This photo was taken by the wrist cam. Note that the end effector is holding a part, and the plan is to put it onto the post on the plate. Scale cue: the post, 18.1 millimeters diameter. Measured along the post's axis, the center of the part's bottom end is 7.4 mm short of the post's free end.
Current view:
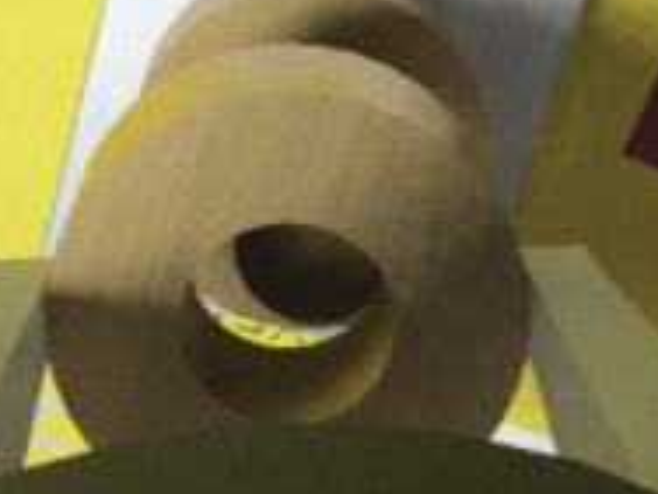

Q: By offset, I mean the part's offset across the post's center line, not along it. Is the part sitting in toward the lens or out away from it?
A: in

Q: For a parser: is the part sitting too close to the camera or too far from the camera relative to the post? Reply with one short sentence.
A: It is too close to the camera.

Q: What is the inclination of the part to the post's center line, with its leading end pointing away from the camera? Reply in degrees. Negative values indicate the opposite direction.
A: 0

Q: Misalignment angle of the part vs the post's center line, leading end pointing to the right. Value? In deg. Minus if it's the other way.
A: 0

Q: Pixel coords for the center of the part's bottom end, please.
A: [287, 256]

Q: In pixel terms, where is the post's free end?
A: [316, 247]

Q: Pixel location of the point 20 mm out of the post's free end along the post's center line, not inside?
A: [321, 324]

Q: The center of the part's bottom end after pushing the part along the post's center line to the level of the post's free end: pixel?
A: [286, 230]

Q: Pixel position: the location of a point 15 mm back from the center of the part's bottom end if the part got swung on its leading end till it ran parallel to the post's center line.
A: [288, 316]
